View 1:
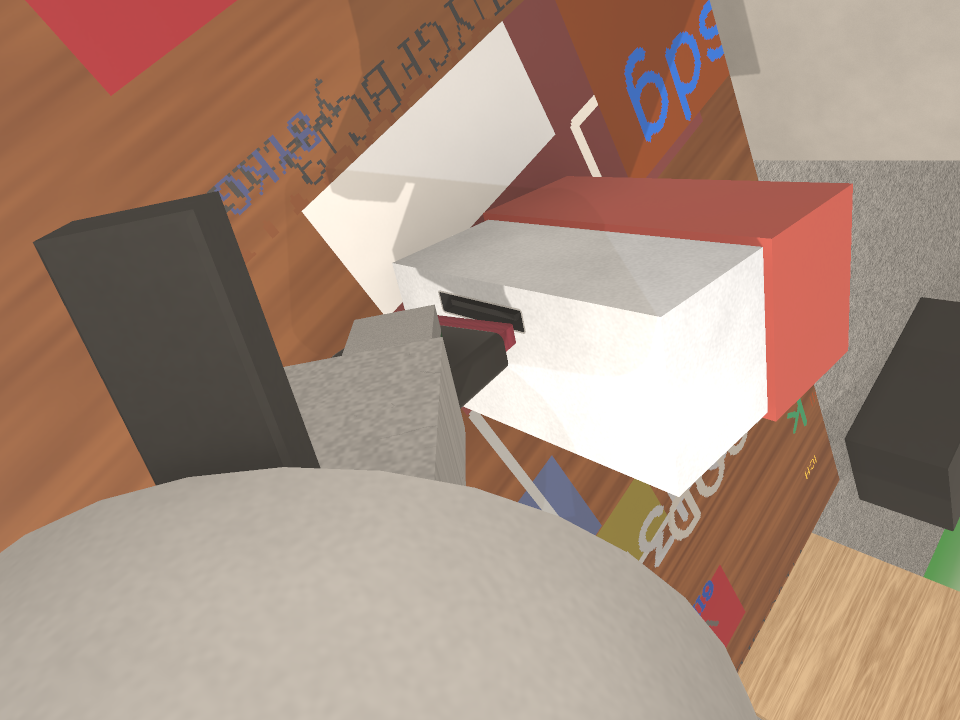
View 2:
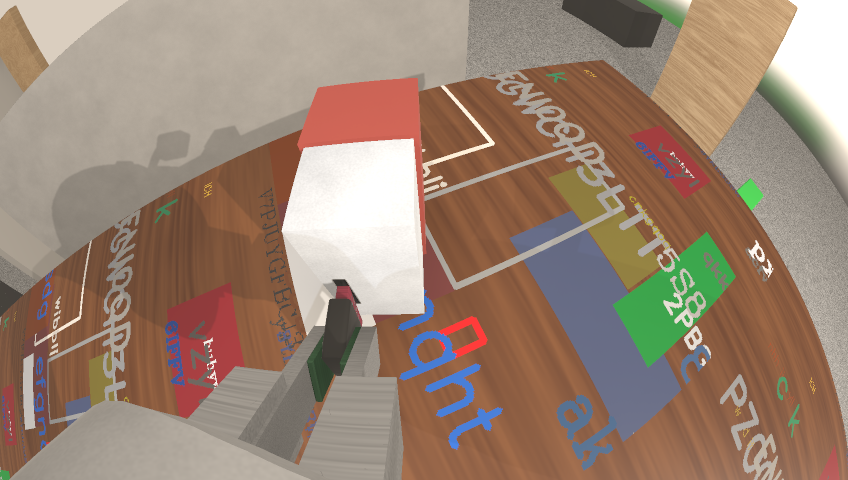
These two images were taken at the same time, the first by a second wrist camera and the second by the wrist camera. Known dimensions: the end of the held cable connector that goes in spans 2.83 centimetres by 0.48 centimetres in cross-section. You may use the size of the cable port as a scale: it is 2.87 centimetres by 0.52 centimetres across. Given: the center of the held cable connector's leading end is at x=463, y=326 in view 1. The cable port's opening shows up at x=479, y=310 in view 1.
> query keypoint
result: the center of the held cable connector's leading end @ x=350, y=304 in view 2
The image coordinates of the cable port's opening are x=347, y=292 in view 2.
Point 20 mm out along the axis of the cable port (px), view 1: x=411, y=347
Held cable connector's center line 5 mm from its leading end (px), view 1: x=450, y=336
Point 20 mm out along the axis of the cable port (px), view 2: x=344, y=338
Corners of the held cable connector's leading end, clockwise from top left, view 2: x=337, y=285, x=349, y=285, x=362, y=320, x=352, y=320
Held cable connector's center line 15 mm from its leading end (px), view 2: x=347, y=337
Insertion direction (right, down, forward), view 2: [-0.02, -0.87, 0.50]
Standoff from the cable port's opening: 5.3 mm
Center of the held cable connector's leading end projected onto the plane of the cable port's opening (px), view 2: x=351, y=292
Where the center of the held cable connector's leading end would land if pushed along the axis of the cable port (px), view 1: x=480, y=317
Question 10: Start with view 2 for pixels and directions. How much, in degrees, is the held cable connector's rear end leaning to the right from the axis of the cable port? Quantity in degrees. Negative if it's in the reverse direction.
-3
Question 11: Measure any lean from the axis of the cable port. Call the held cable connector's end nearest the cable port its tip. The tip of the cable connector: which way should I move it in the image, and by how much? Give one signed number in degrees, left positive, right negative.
3°
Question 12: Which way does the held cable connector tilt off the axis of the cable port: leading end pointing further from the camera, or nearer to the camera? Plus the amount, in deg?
Further, 12°
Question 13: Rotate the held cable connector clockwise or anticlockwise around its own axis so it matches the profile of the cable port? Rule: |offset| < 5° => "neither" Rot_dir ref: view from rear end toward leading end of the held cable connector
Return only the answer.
neither
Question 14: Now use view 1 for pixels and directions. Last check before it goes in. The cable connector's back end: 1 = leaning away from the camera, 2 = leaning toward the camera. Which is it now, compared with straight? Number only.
2
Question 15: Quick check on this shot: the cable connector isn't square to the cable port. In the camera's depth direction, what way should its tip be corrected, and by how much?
Toward the camera, 11°
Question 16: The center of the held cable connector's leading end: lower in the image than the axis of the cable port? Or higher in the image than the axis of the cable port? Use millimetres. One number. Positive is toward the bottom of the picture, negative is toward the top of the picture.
1.5
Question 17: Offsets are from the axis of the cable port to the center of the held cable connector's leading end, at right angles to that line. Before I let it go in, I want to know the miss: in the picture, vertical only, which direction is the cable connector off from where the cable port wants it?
Down
